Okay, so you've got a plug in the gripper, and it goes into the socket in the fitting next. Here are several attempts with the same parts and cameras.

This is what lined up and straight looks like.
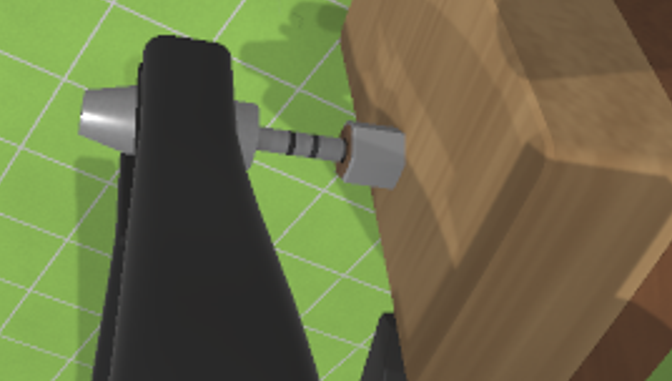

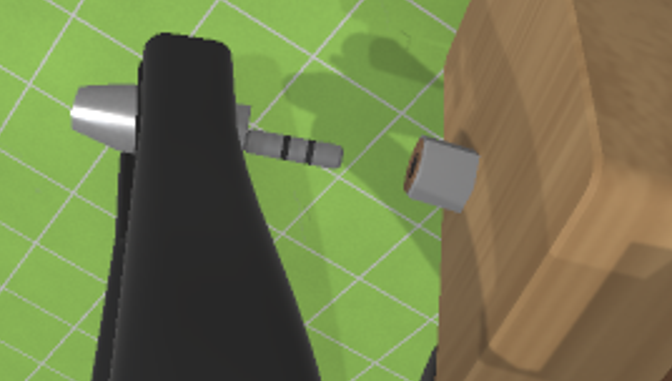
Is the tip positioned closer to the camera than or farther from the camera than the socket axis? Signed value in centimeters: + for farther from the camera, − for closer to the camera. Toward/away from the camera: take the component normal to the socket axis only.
0.3
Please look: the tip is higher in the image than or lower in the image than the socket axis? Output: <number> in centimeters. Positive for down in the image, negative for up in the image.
0.2
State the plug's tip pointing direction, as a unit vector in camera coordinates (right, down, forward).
[0.98, 0.18, -0.10]
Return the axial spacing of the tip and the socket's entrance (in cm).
1.0

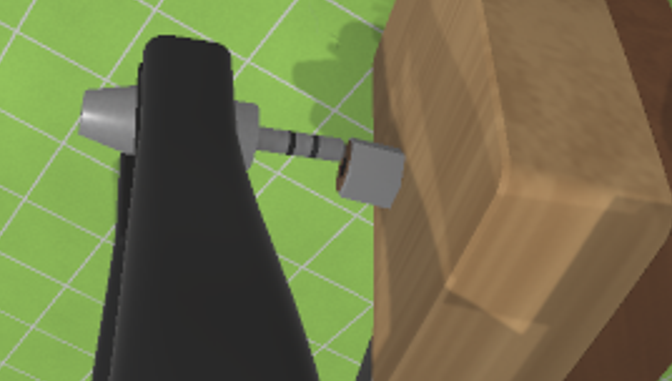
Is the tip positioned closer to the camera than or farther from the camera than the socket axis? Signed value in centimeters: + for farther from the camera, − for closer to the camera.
-0.2
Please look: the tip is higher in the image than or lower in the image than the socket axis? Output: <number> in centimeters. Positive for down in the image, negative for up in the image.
-0.2
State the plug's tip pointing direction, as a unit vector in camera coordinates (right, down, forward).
[0.98, 0.15, 0.12]
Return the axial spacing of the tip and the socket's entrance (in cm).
0.1

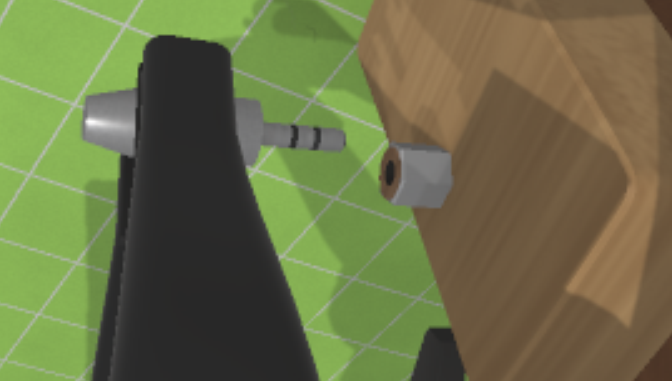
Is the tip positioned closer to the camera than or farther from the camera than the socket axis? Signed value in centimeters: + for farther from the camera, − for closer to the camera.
0.4
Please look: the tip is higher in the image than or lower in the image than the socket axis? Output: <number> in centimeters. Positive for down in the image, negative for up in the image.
-0.4
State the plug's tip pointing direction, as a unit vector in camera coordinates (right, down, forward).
[0.98, 0.09, 0.19]
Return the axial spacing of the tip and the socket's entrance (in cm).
0.6

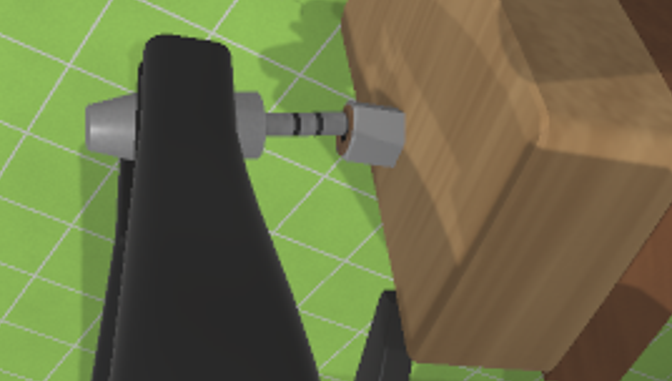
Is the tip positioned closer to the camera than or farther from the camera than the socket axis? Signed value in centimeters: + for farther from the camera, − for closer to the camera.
-0.1
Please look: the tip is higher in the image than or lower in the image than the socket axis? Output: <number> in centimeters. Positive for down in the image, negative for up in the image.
-0.1
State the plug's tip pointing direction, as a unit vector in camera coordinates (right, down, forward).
[0.98, -0.01, 0.21]
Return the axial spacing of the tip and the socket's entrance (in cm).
0.0

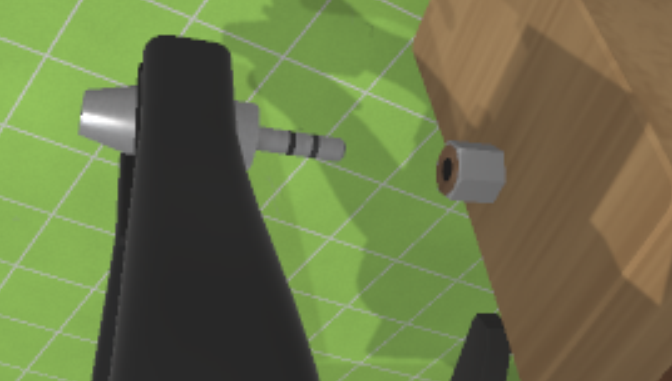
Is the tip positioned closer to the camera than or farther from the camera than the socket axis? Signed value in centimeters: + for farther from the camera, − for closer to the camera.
-0.4
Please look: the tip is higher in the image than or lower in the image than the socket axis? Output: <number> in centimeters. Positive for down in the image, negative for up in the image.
-0.1
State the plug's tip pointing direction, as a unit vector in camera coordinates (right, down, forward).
[0.98, 0.15, 0.12]
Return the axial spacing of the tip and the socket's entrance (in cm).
1.9

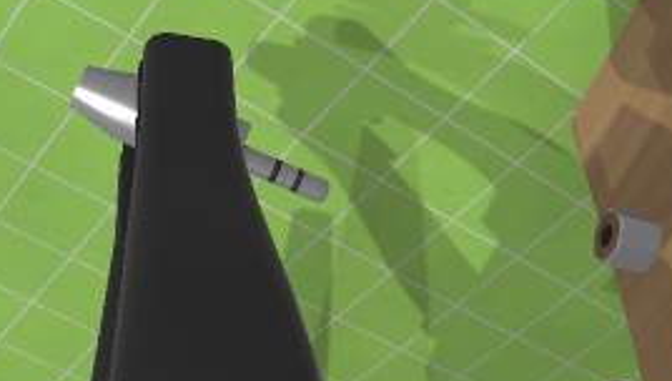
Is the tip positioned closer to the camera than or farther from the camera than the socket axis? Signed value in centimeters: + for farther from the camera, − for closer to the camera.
-0.5
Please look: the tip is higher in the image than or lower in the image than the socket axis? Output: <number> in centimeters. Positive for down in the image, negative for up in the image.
0.3
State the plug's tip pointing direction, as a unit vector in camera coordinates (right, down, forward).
[0.92, 0.40, -0.03]
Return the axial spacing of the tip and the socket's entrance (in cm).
4.9

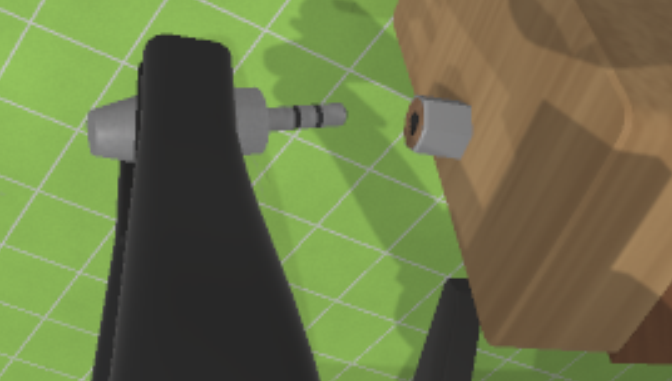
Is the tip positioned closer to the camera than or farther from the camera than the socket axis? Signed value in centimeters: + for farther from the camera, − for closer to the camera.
-0.1
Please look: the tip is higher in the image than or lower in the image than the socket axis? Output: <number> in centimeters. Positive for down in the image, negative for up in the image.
0.0
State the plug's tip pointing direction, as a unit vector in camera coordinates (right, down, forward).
[0.96, -0.06, 0.27]
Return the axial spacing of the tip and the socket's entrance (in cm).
1.2
